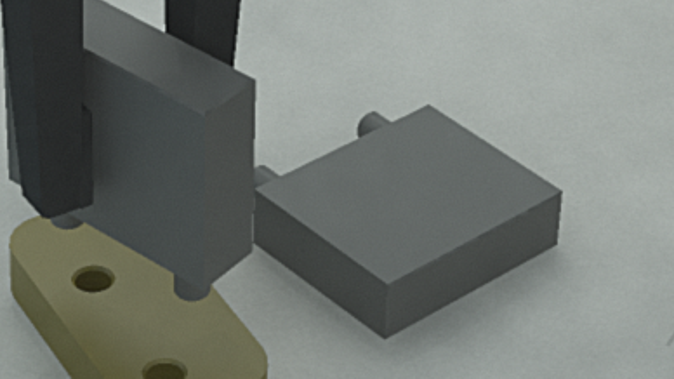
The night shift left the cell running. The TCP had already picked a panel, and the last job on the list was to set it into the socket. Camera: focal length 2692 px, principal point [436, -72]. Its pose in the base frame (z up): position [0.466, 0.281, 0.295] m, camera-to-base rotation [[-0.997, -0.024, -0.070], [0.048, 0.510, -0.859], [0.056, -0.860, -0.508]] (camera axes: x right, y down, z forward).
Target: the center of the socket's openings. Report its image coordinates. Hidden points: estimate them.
[128, 324]

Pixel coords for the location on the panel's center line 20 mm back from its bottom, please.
[128, 154]

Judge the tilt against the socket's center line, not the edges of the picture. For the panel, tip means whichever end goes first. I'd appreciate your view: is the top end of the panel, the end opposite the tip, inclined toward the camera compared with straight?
Yes

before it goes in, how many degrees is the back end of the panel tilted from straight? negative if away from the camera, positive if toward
+4°

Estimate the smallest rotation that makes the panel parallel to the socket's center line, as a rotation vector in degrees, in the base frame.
[4, 0, 0]

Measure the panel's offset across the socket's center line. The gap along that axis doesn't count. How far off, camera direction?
4 mm too far from the camera.

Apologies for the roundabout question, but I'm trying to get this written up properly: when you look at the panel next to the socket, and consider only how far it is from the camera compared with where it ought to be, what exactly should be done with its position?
Move it closer to the camera

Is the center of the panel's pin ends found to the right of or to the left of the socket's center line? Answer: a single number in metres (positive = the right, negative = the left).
0.000

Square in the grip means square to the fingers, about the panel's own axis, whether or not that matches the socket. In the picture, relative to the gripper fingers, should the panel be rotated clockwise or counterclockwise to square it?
It should be rotated clockwise.

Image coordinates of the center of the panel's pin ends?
[129, 255]

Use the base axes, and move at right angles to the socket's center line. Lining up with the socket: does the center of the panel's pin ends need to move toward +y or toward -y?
+y

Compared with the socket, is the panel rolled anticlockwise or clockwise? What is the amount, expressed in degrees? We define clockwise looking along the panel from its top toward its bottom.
23 degrees anticlockwise

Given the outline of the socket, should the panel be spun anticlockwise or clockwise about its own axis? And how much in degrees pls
23 degrees clockwise

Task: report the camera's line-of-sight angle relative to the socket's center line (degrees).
51

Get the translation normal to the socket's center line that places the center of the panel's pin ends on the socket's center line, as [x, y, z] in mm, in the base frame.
[0.0, 4.4, 0.0]

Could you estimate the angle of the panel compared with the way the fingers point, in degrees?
4

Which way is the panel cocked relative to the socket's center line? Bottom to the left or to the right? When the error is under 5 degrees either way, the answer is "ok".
ok

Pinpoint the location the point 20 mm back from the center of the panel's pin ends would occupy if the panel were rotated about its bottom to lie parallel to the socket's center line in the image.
[129, 149]

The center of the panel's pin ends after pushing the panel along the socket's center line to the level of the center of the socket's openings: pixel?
[129, 306]
